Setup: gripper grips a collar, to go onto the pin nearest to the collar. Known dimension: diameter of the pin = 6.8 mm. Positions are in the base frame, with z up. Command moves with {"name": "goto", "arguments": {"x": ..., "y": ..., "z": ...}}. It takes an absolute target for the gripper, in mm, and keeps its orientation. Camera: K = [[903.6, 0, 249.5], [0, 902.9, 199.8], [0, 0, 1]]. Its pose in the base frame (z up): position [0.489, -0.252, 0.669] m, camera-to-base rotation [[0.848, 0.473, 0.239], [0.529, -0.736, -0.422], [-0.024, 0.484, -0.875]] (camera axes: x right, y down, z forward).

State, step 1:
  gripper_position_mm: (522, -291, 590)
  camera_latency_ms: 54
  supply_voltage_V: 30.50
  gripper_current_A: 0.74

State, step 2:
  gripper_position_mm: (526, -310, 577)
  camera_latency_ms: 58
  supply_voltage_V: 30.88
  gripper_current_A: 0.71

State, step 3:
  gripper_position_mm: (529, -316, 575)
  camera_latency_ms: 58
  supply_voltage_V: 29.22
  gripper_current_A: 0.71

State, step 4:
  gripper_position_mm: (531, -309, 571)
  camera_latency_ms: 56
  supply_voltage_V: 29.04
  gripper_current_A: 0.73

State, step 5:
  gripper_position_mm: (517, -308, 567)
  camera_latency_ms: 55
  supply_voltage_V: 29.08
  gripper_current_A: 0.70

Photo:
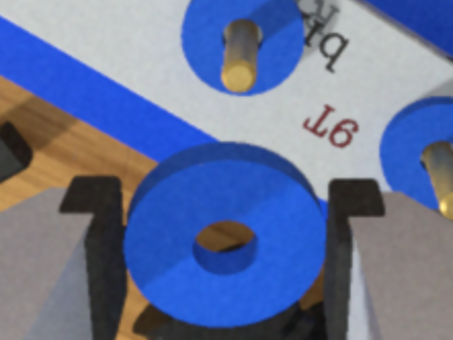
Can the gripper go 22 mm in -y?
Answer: {"name": "goto", "arguments": {"x": 517, "y": -330, "z": 567}}

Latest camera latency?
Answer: 55 ms

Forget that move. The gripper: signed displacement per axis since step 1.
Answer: (-5, -17, -23)
